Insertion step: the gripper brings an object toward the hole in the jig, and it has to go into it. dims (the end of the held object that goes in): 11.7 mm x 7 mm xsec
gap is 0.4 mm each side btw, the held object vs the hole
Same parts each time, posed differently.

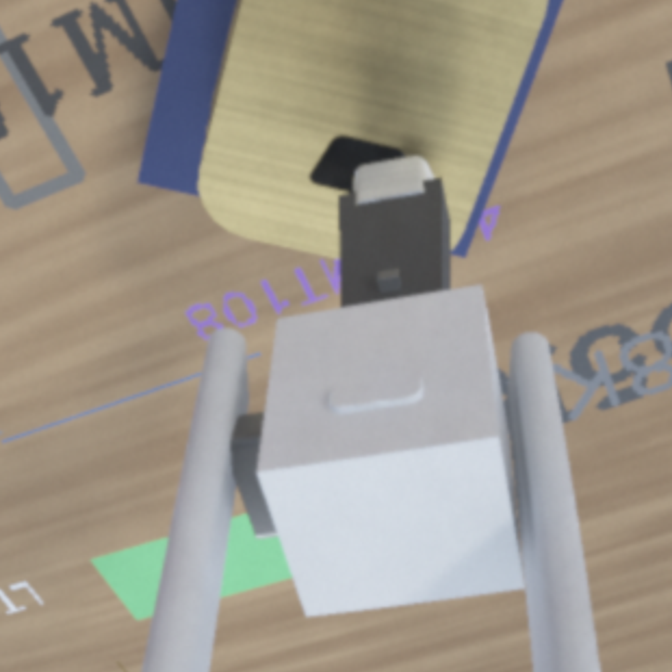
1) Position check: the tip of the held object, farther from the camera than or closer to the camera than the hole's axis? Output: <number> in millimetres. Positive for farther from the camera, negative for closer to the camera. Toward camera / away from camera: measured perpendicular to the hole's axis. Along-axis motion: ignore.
1.5
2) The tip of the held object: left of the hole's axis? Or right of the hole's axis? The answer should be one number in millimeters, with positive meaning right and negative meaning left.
3.9
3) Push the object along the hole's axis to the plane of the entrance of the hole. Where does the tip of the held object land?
x=393, y=175
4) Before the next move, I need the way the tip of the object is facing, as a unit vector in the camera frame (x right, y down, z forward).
[0.08, -0.58, 0.81]
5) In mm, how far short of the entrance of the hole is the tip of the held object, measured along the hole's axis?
2.1 mm

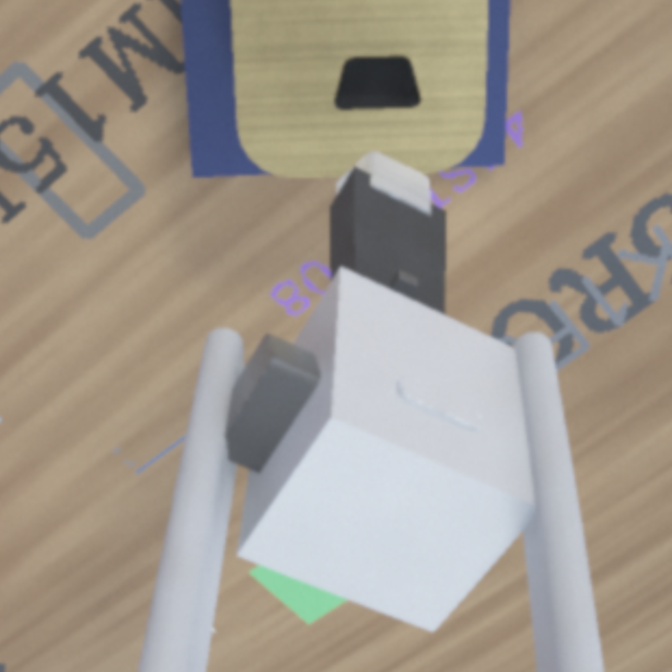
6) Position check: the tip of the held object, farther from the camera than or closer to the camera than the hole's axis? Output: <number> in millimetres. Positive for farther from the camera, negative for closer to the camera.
5.7
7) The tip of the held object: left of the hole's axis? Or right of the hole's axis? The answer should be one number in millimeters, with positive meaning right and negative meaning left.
-2.9
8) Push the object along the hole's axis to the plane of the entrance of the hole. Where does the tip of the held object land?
x=369, y=125
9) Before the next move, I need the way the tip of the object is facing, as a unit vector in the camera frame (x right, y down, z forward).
[0.08, -0.58, 0.81]
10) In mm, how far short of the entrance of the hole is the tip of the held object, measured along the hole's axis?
22.0 mm

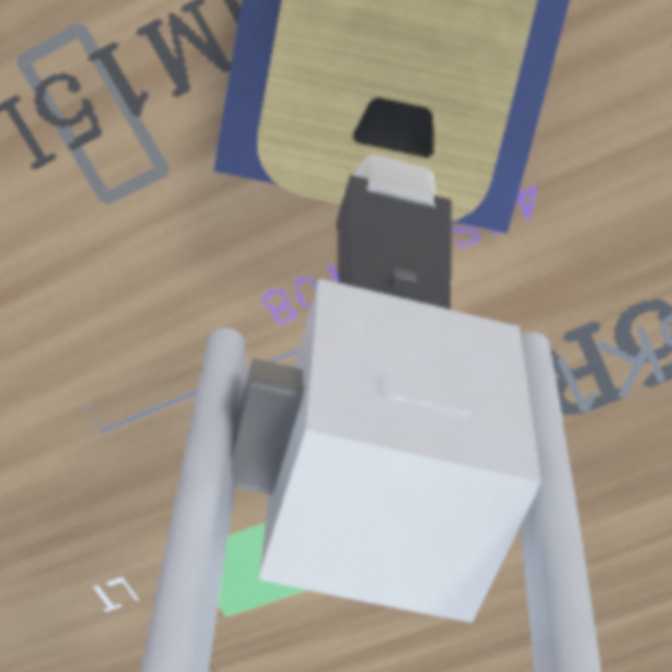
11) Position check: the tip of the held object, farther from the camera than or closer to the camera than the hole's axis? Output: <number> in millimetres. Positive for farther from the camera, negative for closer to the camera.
-1.8
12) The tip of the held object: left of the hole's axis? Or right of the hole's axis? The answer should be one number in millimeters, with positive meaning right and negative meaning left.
0.2
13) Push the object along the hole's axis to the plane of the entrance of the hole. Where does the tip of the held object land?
x=399, y=115
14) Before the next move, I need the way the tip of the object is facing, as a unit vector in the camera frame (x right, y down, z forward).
[0.08, -0.58, 0.81]
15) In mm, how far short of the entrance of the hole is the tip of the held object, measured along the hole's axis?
27.7 mm

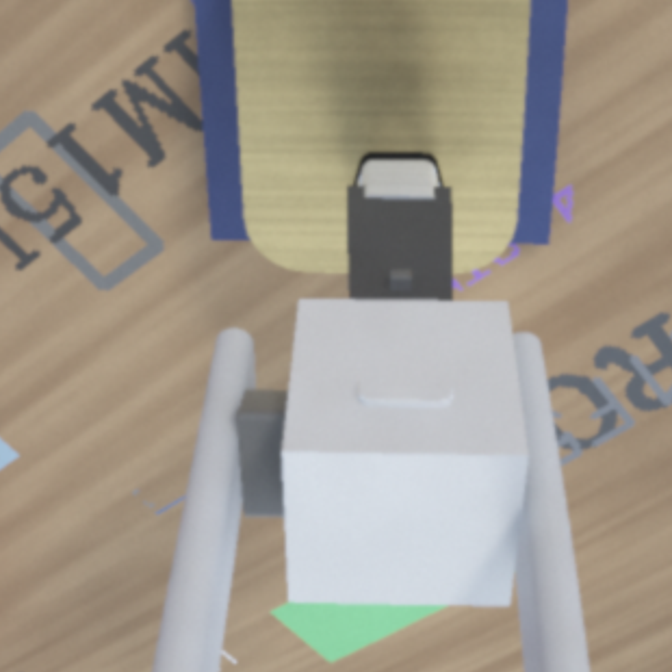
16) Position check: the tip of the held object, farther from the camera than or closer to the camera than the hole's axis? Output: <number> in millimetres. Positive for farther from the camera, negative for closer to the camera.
0.0
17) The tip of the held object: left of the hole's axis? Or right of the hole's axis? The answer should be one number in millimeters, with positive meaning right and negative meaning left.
0.0
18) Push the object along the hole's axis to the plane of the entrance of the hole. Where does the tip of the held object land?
x=398, y=179
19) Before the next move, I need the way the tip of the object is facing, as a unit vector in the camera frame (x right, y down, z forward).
[0.08, -0.58, 0.81]
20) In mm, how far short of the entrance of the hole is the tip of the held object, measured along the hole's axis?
1.2 mm

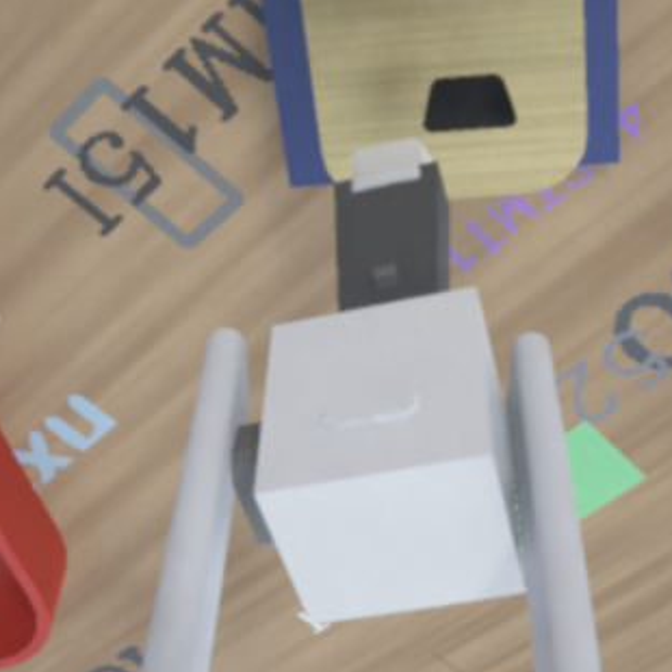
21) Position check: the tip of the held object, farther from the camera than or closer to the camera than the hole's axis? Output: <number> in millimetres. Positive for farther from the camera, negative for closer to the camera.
3.3
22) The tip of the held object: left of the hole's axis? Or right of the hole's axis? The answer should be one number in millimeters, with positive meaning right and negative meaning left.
-10.5
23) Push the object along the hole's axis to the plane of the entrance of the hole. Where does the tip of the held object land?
x=390, y=131
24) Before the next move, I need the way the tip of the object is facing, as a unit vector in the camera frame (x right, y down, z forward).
[0.07, -0.63, 0.78]
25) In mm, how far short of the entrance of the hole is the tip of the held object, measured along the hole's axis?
9.9 mm

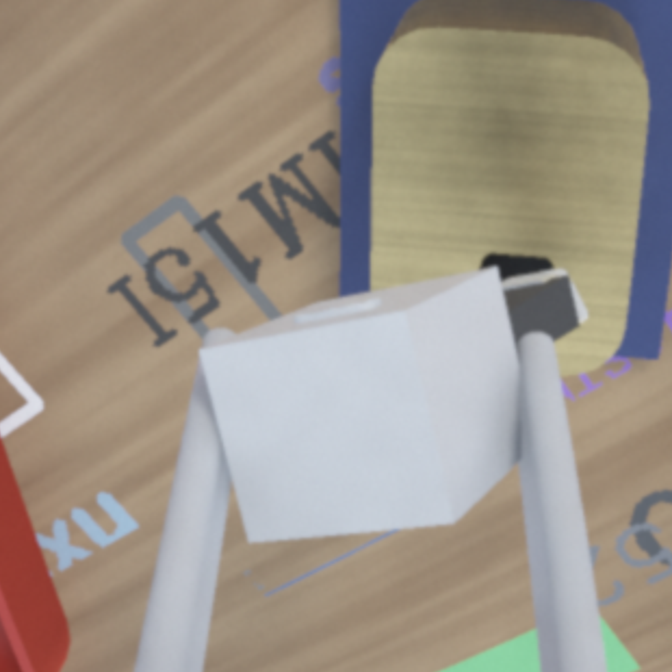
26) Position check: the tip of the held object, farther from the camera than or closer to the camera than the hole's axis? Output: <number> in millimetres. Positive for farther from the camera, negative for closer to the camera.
-1.8
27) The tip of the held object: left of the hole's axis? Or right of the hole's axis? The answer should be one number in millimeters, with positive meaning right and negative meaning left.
3.5
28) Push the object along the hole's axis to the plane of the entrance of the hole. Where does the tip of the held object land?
x=543, y=271
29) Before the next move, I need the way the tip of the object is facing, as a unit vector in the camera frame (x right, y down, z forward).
[0.48, -0.21, 0.85]
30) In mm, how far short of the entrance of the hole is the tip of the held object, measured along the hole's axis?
8.6 mm

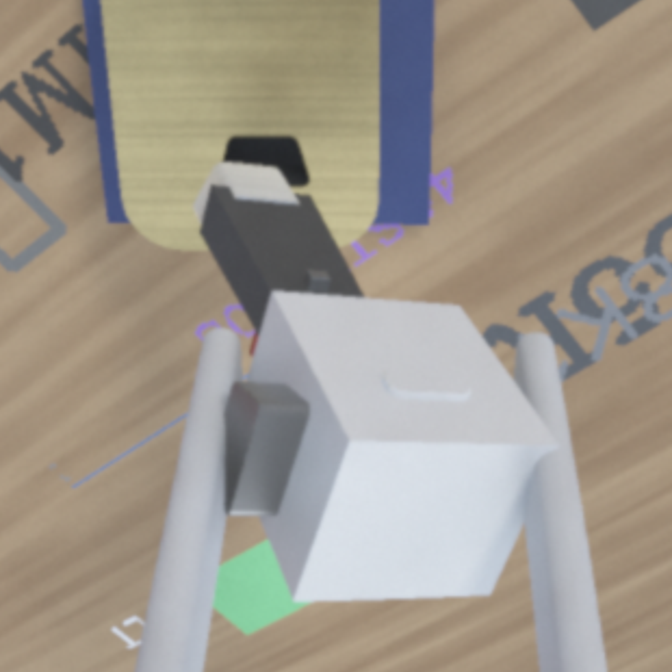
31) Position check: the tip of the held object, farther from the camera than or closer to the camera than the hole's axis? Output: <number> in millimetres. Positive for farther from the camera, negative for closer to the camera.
-1.9
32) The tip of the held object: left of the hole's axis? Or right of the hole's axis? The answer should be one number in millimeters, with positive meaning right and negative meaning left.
-2.1
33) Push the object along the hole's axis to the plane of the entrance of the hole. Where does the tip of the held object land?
x=250, y=145
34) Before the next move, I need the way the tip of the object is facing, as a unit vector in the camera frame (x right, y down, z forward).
[-0.27, -0.56, 0.79]
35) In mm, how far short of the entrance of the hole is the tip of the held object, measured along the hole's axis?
12.1 mm

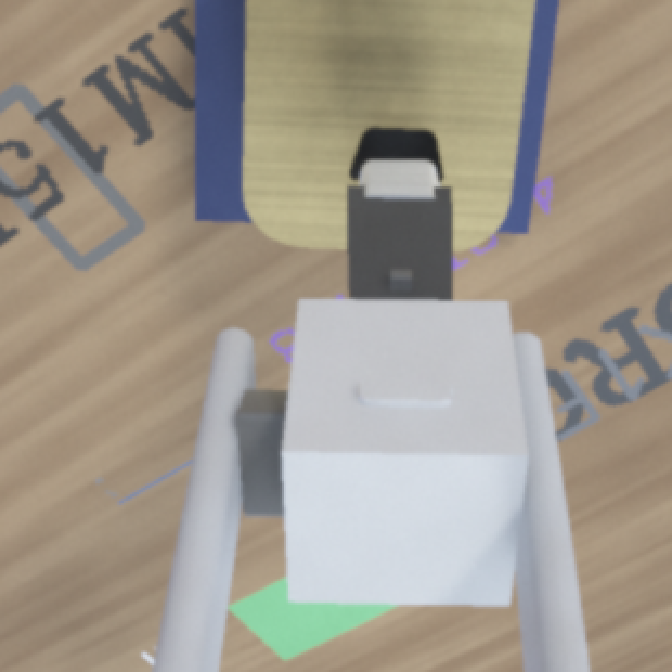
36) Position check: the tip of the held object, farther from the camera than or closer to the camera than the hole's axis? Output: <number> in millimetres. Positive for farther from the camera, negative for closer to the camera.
1.5
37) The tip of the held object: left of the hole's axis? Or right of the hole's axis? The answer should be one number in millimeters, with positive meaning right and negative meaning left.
-0.5
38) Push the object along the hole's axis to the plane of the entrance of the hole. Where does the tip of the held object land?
x=395, y=166
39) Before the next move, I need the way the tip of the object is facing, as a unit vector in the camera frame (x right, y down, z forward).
[0.08, -0.58, 0.81]
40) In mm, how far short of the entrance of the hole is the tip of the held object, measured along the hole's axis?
5.2 mm
